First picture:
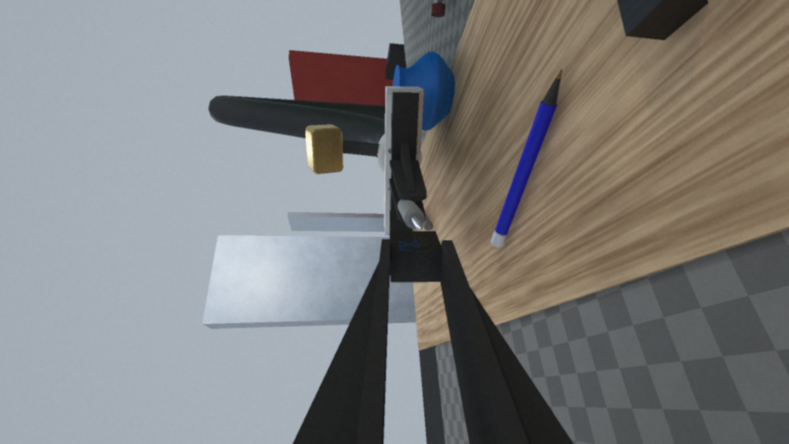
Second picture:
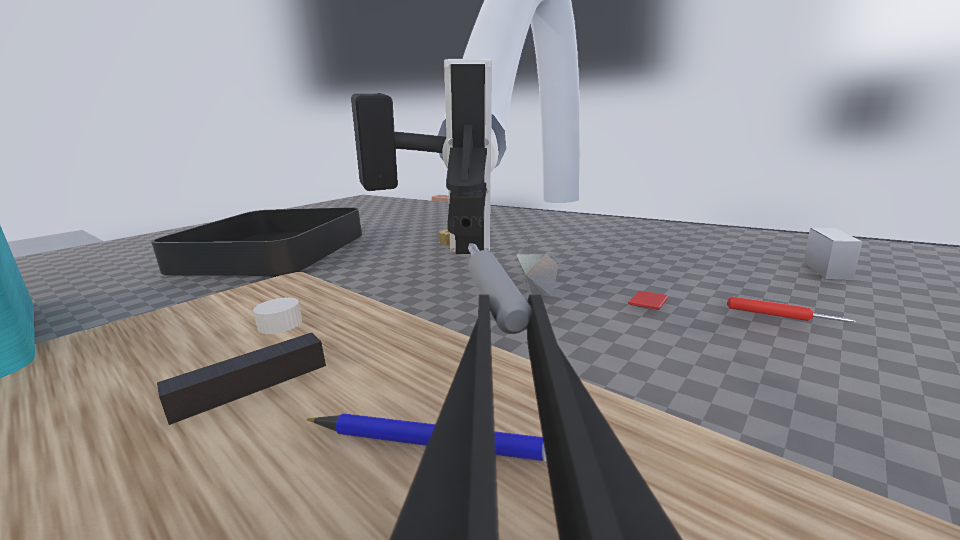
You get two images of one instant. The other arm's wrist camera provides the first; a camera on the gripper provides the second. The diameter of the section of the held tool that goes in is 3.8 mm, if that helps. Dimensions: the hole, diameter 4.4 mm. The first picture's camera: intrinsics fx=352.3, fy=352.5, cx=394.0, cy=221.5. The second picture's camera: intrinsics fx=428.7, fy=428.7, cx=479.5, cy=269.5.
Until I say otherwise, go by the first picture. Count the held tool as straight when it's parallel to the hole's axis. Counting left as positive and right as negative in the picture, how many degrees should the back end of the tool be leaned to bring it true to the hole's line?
-5°
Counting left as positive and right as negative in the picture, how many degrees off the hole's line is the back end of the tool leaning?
5°
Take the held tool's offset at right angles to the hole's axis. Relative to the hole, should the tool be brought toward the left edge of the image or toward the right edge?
It should be brought toward the left edge.
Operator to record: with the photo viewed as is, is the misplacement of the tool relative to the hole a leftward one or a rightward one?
Rightward
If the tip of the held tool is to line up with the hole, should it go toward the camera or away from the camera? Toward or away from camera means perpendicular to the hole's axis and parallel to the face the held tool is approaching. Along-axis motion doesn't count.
Toward
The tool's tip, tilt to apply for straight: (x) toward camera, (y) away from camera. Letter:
y
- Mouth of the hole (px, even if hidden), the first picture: (419, 243)
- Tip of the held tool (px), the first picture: (421, 228)
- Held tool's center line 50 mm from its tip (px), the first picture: (409, 210)
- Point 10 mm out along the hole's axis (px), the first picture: (416, 233)
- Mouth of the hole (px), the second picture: (465, 222)
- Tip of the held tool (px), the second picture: (469, 243)
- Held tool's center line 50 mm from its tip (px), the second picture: (498, 290)
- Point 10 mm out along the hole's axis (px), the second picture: (465, 229)
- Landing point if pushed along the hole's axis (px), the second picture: (470, 229)
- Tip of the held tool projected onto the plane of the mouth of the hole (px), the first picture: (426, 248)
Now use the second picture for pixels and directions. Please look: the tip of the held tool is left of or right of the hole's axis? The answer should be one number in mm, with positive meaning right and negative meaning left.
2.8
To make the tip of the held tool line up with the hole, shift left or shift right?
Left
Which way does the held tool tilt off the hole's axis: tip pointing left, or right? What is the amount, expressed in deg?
Left, 12 degrees
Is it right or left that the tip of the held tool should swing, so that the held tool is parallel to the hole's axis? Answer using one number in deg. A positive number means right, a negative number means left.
12
